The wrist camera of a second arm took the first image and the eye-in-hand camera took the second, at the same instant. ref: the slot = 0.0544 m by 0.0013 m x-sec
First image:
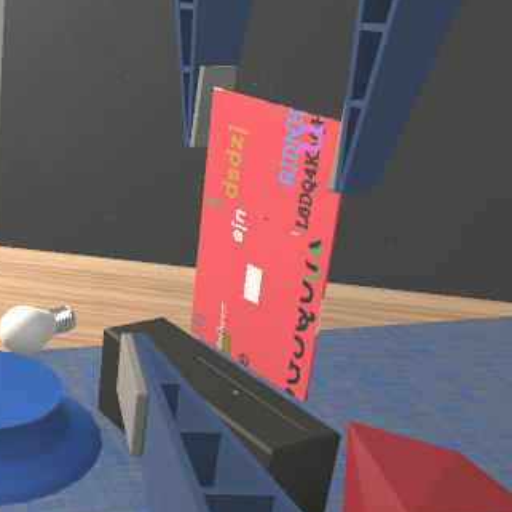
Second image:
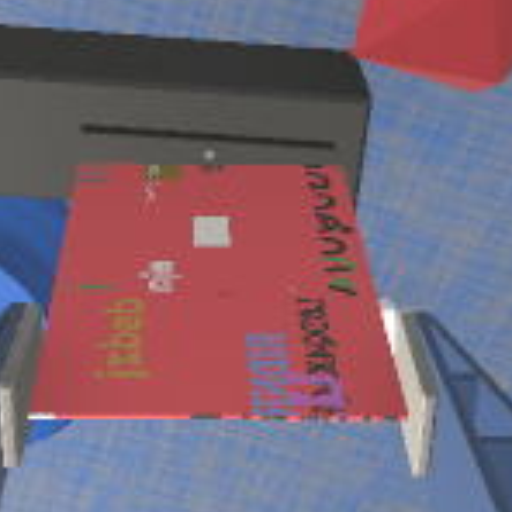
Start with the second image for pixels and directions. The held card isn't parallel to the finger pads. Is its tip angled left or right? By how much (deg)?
Left, 2 deg

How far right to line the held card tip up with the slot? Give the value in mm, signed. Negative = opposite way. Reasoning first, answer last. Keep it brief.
Tip at (210, 166), slot at (210, 137)
Gap along the axis ≈ 10.7 mm
Pushed straight in, it lands at (211, 148)
Its miss has a component of 0.5 px right
Scale that way ≈ 4.7 px/mm
Offset = 0.5 / 4.7 = 0.1 mm
Answer: -0.1

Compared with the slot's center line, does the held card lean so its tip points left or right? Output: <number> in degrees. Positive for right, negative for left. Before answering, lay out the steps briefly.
Tip at (210, 166)
50 mm back along its center line: (215, 289)
If it were straight, that would be at (209, 276)
The difference has a component of 6.0 px right
At about 5.96 px/mm, that's 6.0 / 5.96 = 1.0 mm
Its tail end leans asin(1.0 / 50) = 1° that way, so its tip points left
Answer: -1

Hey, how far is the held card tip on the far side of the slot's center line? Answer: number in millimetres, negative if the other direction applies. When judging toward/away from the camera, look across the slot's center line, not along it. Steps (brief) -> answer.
The second image: tip at (210, 166), slot at (210, 137)
The first image: tip at (243, 364), slot at (244, 390)
Let g be the gap along the axis, d the offset away from the second image's camera, and s the offset to the right in the second image
s ≈ 0.1 mm
In the second image it looks 5.9 mm out along the axis: 0.34 g + 0.94 d = 5.9
In the first image it looks 8.6 mm out along the axis: 0.88 g - 0.34 d - 0.32 s = 8.6
Solving: g = 10.7 mm, d = 2.4 mm
Answer: 2.4

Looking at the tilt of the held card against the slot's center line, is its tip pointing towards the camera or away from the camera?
Towards

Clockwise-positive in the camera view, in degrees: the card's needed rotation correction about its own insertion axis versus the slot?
3°

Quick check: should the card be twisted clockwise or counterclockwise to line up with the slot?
clockwise
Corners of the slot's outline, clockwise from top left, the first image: (196, 358), (198, 358), (300, 428), (297, 429)
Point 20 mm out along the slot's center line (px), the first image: (253, 337)
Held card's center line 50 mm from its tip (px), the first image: (262, 223)
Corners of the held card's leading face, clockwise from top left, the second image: (85, 163), (335, 165), (335, 169), (85, 167)
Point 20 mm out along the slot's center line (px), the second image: (210, 172)
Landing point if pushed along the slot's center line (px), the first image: (239, 392)
